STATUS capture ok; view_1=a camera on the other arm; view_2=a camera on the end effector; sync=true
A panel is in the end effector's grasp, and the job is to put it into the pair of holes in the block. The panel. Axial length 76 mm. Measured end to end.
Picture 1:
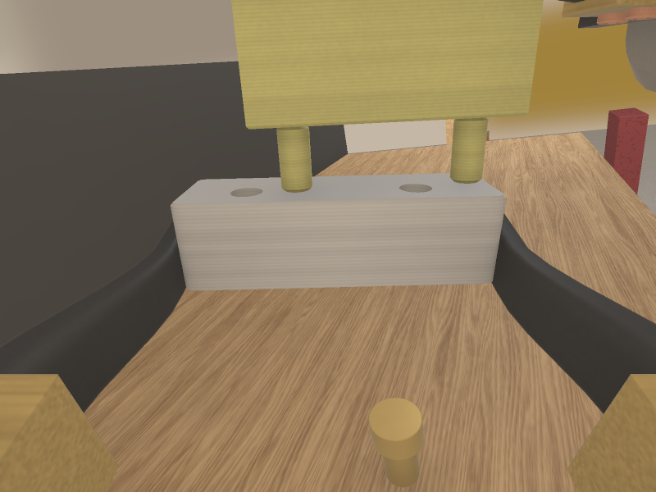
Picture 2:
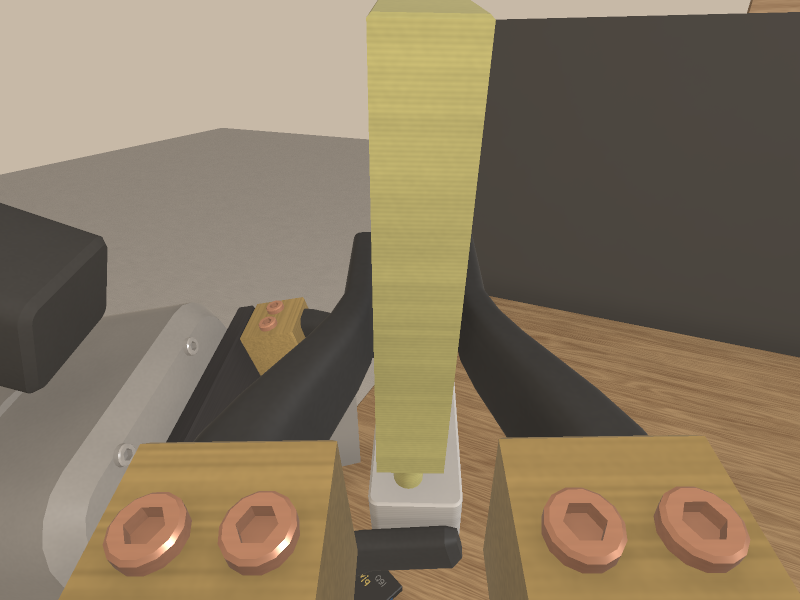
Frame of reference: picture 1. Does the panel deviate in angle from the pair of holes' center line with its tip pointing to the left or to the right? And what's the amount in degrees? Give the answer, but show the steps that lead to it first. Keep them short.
Tip at (381, 185)
20 mm back along its center line: (382, 61)
If it were straight, that would be at (385, 60)
The difference has a component of 3.0 px to the left
At about 6.39 px/mm, that's 3.0 / 6.39 = 0.5 mm
Its back end leans asin(0.5 / 20) = 1° that way, so its tip points to the right
Final answer: 1° right

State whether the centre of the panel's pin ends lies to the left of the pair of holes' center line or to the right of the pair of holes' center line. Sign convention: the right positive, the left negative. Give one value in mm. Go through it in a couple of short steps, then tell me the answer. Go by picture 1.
Tip at (381, 185), pair of holes at (331, 190)
Gap along the axis ≈ 0.5 mm
Pushed straight in, it lands at (381, 188)
Its miss has a component of 50.7 px to the right
Scale that way ≈ 5.65 px/mm
Offset = 50.7 / 5.65 = 9.0 mm
Final answer: +9.0

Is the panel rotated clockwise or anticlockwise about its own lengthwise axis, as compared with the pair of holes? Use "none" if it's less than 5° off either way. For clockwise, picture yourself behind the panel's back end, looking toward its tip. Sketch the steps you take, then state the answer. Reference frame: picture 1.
Across its tip, its midline runs from (282, 190) to (480, 180)
Matched to the pair of holes, that would run from (282, 189) to (481, 180)
So it's rolled about 2° anticlockwise
Final answer: none

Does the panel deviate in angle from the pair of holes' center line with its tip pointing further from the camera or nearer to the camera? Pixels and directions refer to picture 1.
Nearer

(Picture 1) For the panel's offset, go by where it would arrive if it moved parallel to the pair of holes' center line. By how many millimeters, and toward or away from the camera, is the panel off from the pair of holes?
1.1 mm away from the camera.

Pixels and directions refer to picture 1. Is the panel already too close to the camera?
No
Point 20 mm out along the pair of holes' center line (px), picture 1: (328, 65)
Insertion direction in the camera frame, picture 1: [0.02, 0.92, 0.40]
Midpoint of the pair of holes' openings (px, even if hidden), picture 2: (407, 385)
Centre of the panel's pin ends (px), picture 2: (407, 415)
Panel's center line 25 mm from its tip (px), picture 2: (411, 323)
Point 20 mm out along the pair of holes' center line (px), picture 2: (405, 317)
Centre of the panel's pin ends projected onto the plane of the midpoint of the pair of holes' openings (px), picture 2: (407, 416)

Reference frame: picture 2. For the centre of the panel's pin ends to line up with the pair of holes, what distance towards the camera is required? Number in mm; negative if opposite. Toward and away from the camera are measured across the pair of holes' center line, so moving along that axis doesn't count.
-9.0

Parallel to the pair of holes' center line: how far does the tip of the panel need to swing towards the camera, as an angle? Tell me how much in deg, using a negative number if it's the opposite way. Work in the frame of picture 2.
-1

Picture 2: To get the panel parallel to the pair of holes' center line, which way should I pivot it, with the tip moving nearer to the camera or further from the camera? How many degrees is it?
1° further
